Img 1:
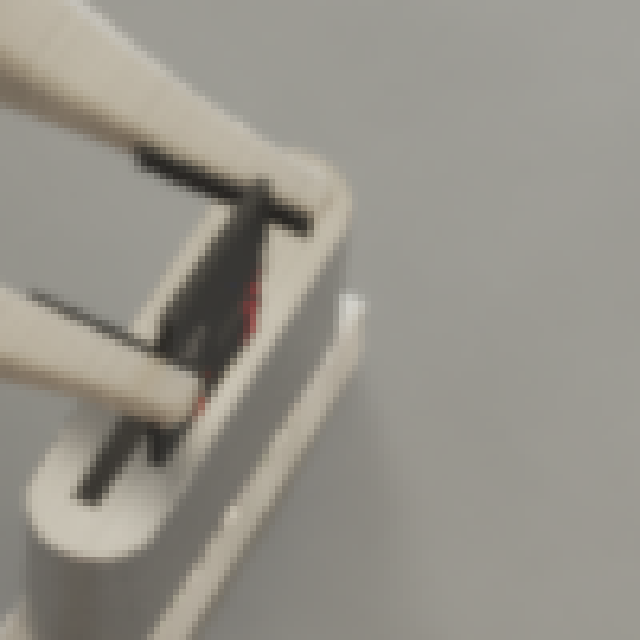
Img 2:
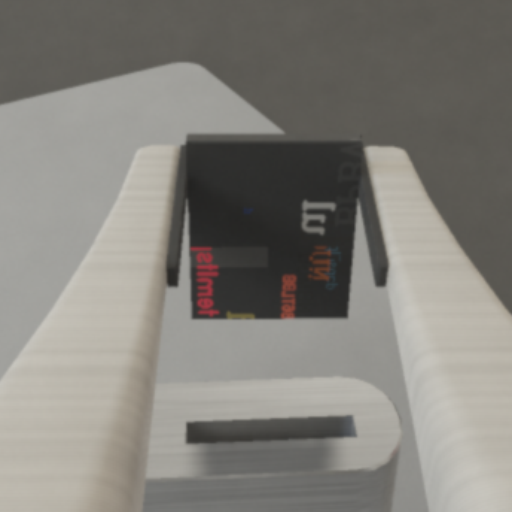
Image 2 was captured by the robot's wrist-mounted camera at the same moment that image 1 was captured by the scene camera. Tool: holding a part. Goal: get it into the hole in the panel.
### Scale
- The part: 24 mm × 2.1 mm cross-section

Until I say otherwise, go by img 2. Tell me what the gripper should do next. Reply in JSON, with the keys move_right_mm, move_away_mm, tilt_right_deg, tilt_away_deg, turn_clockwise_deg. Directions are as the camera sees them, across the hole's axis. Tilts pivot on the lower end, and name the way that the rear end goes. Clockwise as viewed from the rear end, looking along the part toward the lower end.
{"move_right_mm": 0.7, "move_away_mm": -9.2, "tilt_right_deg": 0, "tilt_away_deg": 0, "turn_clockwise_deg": -2}
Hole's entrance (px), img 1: (132, 426)
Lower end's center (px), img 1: (203, 397)
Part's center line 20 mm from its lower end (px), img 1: (210, 305)
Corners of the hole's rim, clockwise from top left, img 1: (167, 345), (194, 358), (97, 510), (69, 496)
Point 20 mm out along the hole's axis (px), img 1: (138, 337)
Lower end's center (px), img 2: (269, 315)
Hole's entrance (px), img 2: (271, 429)
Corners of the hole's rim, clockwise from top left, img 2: (186, 421), (353, 415), (357, 437), (185, 444)
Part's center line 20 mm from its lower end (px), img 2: (272, 209)
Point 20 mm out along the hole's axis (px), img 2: (274, 330)
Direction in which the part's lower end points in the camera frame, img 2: [-0.02, 0.90, 0.43]
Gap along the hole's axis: 13.8 mm
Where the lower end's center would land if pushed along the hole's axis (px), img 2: (268, 379)
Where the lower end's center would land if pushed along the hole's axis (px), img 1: (198, 458)
